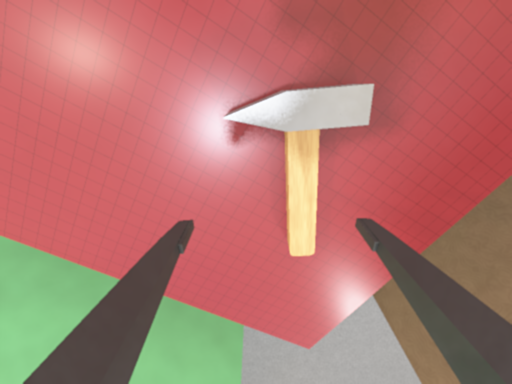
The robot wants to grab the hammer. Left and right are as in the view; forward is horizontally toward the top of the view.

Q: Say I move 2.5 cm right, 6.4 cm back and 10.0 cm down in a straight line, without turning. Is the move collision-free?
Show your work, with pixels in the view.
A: Path of the gripper's tip: (274, 222) to (288, 220)
Height above the table: 11.8 cm to 1.8 cm
Nothing is in the way.
Answer: Yes.
